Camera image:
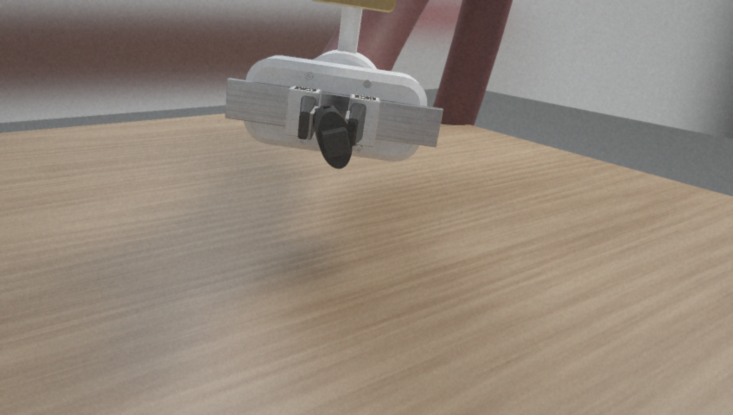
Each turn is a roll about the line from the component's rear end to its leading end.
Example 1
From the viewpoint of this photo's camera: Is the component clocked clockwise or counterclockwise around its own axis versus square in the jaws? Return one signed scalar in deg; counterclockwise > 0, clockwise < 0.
+18
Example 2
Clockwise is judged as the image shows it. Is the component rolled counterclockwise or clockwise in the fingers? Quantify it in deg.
Counterclockwise, 18°
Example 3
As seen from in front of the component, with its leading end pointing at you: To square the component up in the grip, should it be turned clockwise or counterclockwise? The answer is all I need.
Clockwise
